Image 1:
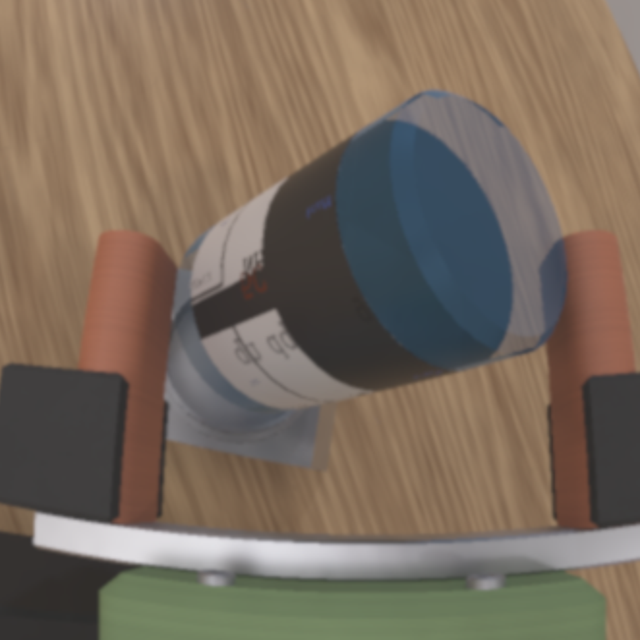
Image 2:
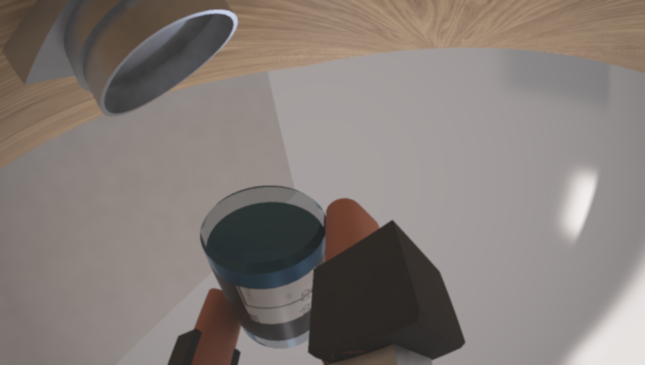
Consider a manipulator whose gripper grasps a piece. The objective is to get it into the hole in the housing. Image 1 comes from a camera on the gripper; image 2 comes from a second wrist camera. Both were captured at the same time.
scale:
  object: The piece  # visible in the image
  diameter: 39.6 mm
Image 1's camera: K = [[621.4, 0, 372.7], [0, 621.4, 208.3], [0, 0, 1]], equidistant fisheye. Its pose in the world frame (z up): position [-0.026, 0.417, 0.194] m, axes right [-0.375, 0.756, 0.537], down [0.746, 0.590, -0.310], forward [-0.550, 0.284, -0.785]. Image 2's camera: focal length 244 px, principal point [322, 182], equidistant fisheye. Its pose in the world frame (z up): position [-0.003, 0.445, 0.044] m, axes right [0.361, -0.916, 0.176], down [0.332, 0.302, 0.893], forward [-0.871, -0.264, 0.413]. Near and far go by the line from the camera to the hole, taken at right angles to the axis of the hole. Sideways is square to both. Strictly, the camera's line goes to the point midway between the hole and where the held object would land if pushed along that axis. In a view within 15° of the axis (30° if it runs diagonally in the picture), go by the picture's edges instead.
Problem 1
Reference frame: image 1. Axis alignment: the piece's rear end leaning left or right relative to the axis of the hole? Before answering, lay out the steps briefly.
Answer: Leading end at [256, 316]
50 mm back along its center line: [451, 233]
If it were straight, that would be at [272, 217]
The difference has a component of 191.0 px right
At about 7.3 px/mm, that's 191.0 / 7.3 = 26.2 mm
Its rear end leans asin(26.2 / 50) = 32° that way, so its leading end points left
Final answer: right
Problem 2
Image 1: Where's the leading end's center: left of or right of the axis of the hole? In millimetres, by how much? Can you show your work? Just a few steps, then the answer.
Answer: Leading end at [256, 316], hole at [239, 352]
Gap along the axis ≈ 51.6 mm
Pushed straight in, it lands at [250, 361]
Its miss has a component of 11.4 px right
Scale that way ≈ 3.57 px/mm
Offset = 11.4 / 3.57 = 3.2 mm
Final answer: right, 3.2 mm
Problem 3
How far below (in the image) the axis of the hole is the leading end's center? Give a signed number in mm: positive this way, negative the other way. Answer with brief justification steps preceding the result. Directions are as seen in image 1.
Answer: Leading end at [256, 316], hole at [239, 352]
Gap along the axis ≈ 51.6 mm
Pushed straight in, it lands at [250, 361]
Its miss has a component of 8.0 px down in the image
Scale that way ≈ 3.49 px/mm
Offset = 8.0 / 3.49 = 2.3 mm
Final answer: 2.3
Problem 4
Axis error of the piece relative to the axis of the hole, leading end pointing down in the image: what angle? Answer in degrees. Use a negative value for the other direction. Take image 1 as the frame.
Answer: 4
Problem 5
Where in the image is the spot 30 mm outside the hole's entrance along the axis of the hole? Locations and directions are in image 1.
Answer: [240, 328]
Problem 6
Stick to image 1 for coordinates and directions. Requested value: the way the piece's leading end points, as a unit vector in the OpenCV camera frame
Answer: [-0.69, 0.36, 0.63]
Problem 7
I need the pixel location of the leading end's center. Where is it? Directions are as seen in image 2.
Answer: [261, 217]
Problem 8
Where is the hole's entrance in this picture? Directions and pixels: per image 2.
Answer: [170, 65]
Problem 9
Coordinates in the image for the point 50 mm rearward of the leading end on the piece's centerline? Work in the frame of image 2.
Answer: [278, 302]
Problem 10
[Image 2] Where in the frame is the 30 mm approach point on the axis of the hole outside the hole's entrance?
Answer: [227, 151]
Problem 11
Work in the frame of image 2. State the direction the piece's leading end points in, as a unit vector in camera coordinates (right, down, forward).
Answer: [0.02, -0.85, -0.53]
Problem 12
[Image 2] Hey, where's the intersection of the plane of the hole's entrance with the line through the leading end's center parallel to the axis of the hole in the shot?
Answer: [158, 73]
